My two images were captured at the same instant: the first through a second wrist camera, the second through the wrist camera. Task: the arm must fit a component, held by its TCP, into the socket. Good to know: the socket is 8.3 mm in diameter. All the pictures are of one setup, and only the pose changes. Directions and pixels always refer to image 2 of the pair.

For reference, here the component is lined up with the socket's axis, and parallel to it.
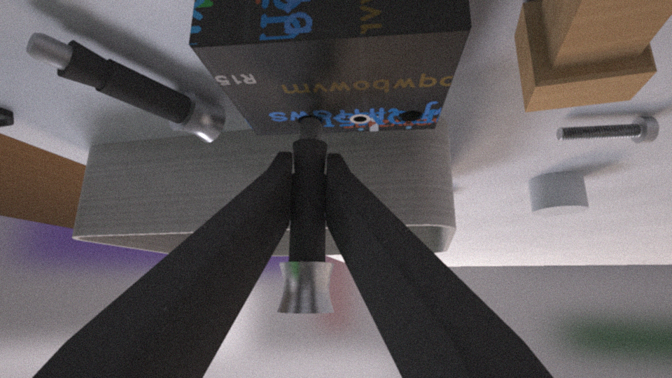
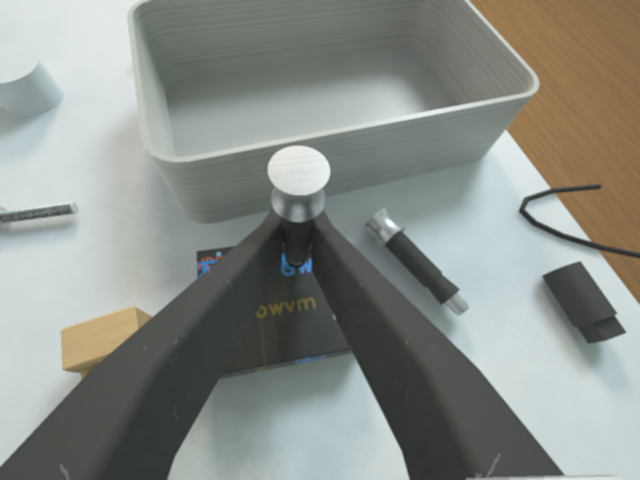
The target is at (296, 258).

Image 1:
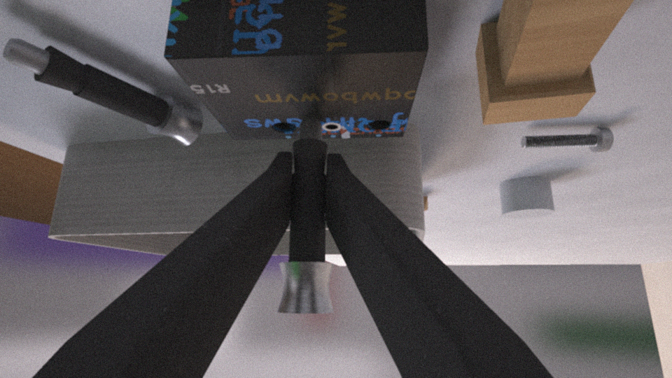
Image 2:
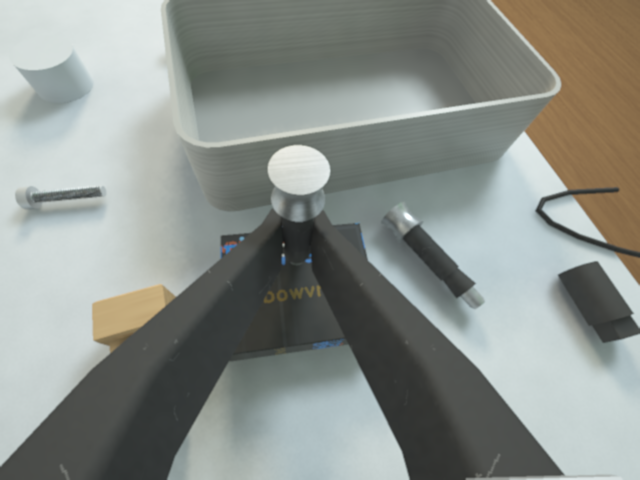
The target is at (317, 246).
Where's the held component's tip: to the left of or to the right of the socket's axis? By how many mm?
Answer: 8.6 mm left
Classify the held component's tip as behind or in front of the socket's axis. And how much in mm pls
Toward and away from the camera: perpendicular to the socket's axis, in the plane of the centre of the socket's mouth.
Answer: 7.1 mm in front
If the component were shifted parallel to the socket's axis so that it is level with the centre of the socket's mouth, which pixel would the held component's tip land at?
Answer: (296, 258)

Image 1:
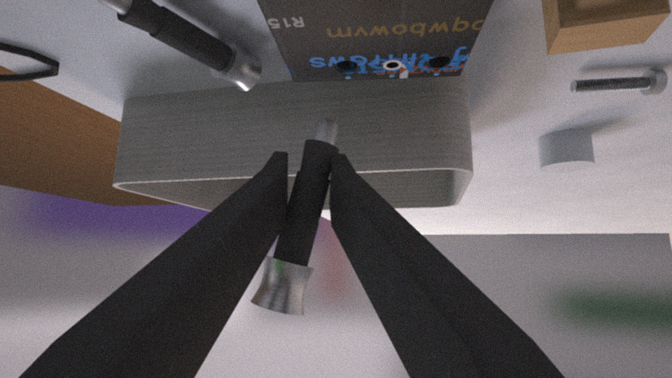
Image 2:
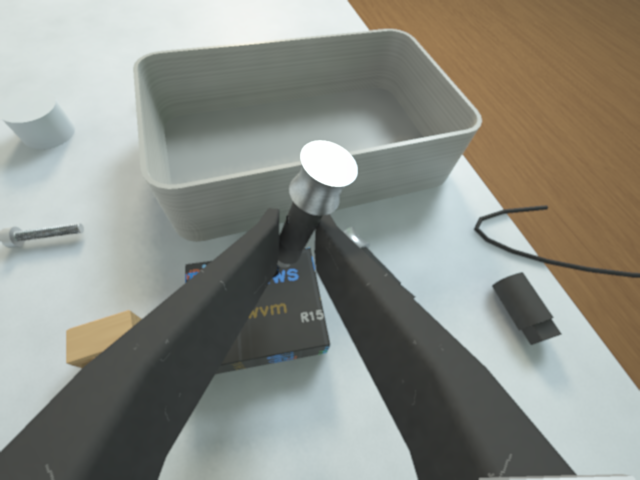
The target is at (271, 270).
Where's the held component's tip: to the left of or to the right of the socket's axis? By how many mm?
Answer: 5.5 mm right
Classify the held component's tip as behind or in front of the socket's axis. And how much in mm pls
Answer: 7.8 mm in front
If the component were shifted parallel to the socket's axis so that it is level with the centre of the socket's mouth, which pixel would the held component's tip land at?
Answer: (284, 283)

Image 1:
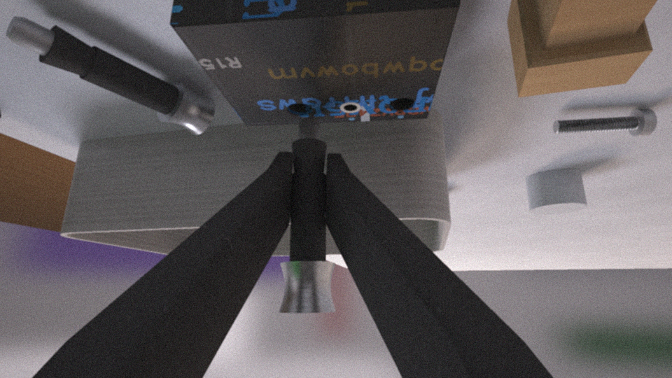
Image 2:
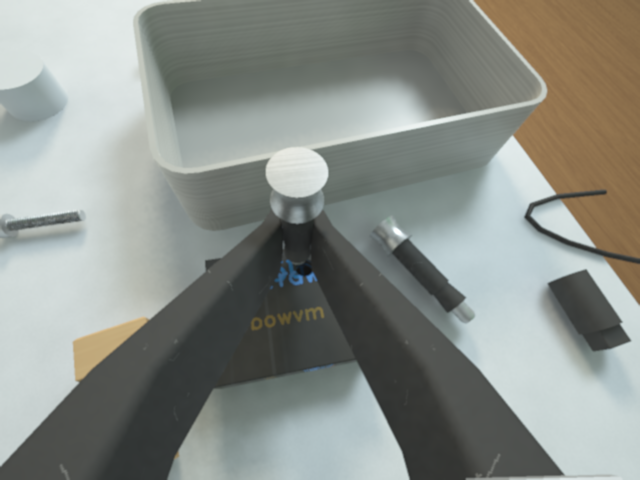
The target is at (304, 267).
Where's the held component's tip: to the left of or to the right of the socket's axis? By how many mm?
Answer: 3.3 mm left
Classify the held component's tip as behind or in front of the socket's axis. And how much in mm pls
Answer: 3.5 mm behind
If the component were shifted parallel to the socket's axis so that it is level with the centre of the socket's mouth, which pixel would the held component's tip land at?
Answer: (297, 259)

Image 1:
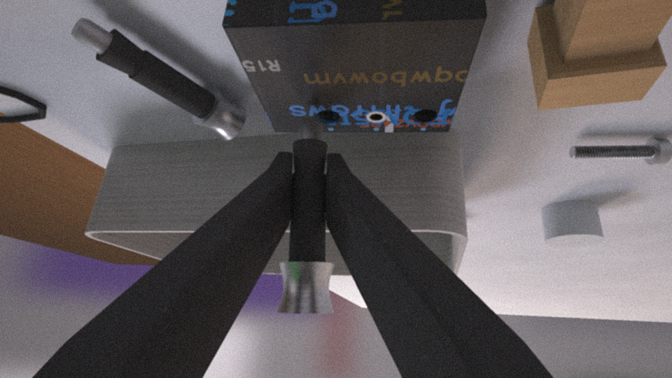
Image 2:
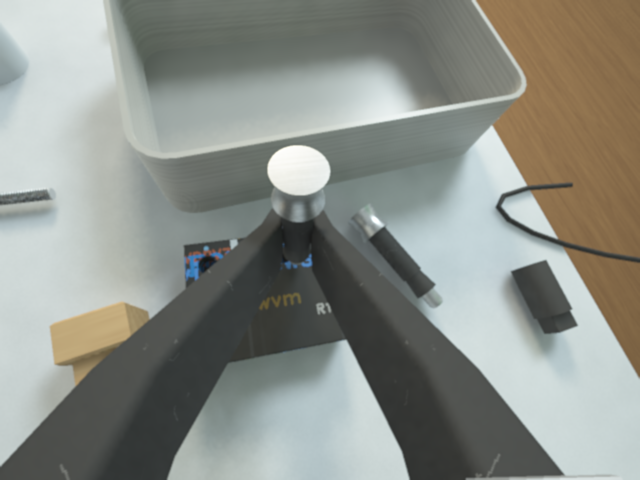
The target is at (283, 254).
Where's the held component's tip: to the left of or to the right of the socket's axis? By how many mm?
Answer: 6.3 mm right
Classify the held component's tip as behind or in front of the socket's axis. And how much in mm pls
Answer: 2.2 mm in front
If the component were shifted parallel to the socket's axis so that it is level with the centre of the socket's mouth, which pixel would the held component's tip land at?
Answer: (295, 261)
